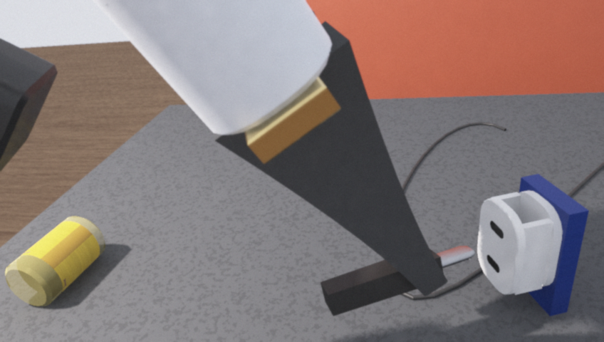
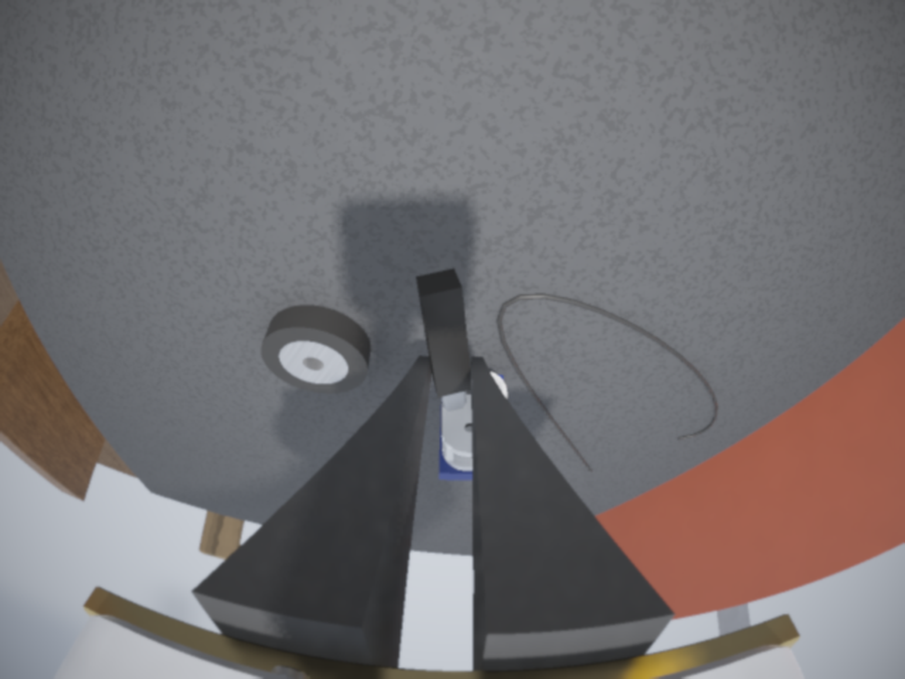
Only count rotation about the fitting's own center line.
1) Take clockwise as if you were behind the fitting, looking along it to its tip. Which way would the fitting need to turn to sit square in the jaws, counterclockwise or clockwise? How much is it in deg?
Clockwise, 15 degrees
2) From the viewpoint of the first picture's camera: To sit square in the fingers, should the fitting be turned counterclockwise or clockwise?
Clockwise
